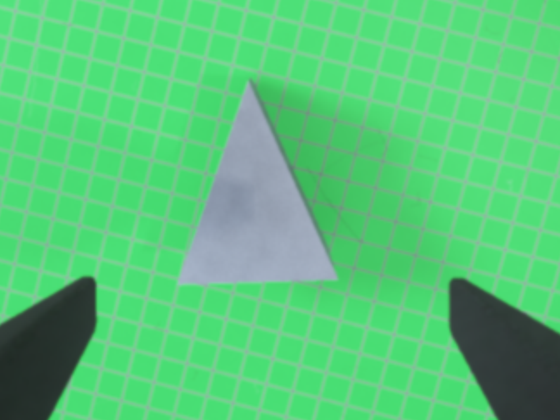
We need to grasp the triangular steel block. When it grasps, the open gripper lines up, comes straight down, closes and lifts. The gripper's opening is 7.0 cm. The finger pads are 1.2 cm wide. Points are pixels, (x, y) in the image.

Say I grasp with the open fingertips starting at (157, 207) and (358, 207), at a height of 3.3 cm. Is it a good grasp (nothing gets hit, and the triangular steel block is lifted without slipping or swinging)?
Yes.
